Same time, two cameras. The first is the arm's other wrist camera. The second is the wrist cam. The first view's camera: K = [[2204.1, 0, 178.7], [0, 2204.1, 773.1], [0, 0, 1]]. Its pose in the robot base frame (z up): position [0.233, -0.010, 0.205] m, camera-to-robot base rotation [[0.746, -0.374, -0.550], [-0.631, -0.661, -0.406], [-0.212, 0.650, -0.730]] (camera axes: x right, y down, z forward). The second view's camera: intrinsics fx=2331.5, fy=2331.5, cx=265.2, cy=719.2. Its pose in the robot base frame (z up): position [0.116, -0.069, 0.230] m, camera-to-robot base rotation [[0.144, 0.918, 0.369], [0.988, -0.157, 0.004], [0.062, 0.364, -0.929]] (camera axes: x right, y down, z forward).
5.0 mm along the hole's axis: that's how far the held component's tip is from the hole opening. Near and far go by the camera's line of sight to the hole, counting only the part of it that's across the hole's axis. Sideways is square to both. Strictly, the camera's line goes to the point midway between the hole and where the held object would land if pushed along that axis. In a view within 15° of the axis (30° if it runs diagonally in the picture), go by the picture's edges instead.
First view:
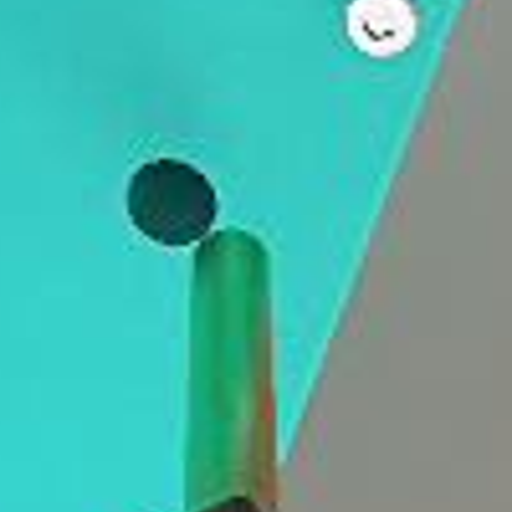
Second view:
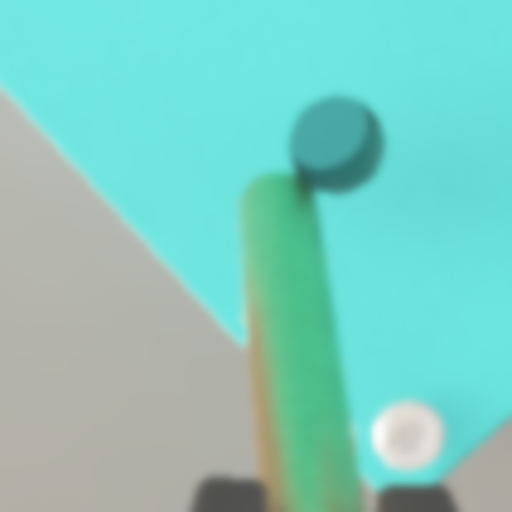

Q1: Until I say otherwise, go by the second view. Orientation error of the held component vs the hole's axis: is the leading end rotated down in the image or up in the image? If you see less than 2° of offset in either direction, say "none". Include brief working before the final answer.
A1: Leading end at (277, 205)
30 mm back along its center line: (296, 364)
If it were straight, that would be at (306, 274)
The difference has a component of 91.8 px down in the image
At about 14.13 px/mm, that's 91.8 / 14.13 = 6.5 mm
Its rear end leans asin(6.5 / 30) = 13° that way, so its leading end points up in the image
Final answer: up
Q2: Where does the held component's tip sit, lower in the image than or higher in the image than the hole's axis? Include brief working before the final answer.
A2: Leading end at (277, 205), hole at (336, 145)
Gap along the axis ≈ 5.0 mm
Pushed straight in, it lands at (273, 196)
Its miss has a component of 50.4 px down in the image
Scale that way ≈ 12.2 px/mm
Offset = 50.4 / 12.2 = 4.1 mm
Final answer: lower
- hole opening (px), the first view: (171, 203)
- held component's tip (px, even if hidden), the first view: (230, 261)
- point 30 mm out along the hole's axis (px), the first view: (87, 382)
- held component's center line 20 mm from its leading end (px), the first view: (231, 364)
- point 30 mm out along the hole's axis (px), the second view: (374, 202)
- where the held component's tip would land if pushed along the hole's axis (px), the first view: (241, 234)
